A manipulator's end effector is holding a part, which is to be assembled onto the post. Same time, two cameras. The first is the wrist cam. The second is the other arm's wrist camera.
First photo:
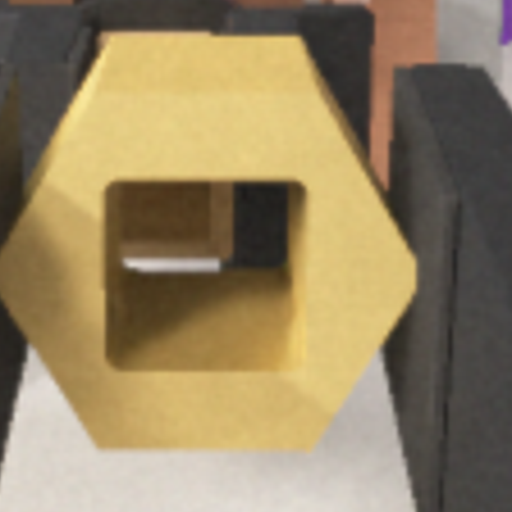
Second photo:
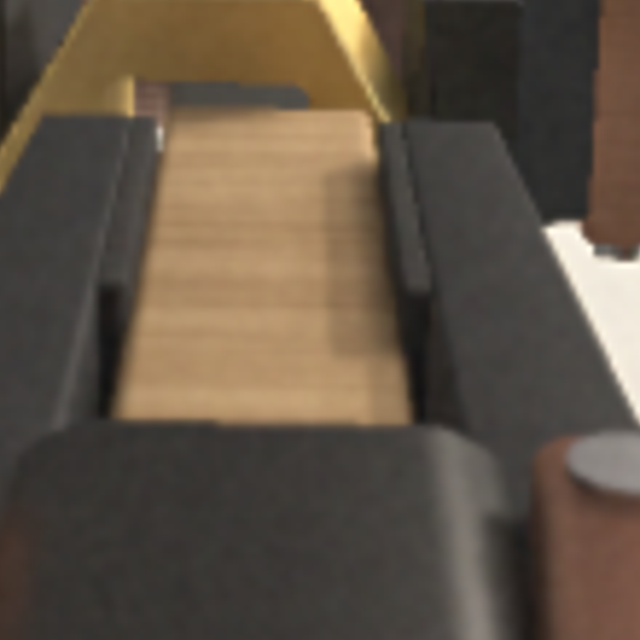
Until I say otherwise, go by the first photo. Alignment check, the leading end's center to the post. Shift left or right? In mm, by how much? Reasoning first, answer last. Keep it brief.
Leading end at (204, 188), post at (154, 188)
Gap along the axis ≈ 1.6 mm
Pushed straight on, it lands at (204, 184)
Its miss has a component of 49.8 px right
Scale that way ≈ 12.7 px/mm
Offset = 49.8 / 12.7 = 3.9 mm
=> Left, 3.9 mm
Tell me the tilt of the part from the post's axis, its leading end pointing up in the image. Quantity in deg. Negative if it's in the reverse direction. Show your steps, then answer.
Leading end at (204, 188)
20 mm back along its center line: (205, 262)
If it were straight, that would be at (211, 251)
The difference has a component of 11.4 px down in the image
At about 14.52 px/mm, that's 11.4 / 14.52 = 0.8 mm
Its tail end leans asin(0.8 / 20) = 2° that way, so its leading end points up in the image
=> 2
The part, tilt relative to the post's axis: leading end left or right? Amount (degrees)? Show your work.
Leading end at (204, 188)
20 mm back along its center line: (205, 262)
If it were straight, that would be at (211, 251)
The difference has a component of 6.6 px left
At about 15.1 px/mm, that's 6.6 / 15.1 = 0.4 mm
Its tail end leans asin(0.4 / 20) = 1° that way, so its leading end points right
=> Right, 1°
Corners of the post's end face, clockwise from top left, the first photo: (87, 123), (221, 124), (220, 252), (88, 252)
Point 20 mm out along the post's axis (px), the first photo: (152, 250)
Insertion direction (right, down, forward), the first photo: [-0.02, -0.20, 0.98]
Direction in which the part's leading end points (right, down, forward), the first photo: [0.01, -0.24, 0.97]
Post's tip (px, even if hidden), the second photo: (265, 196)
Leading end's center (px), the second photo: (204, 181)
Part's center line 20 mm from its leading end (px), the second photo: (219, 106)
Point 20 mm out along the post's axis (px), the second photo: (267, 107)
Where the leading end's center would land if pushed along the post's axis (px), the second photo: (203, 189)
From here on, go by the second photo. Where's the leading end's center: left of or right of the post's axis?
Left
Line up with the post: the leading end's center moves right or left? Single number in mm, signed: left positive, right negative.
-3.9
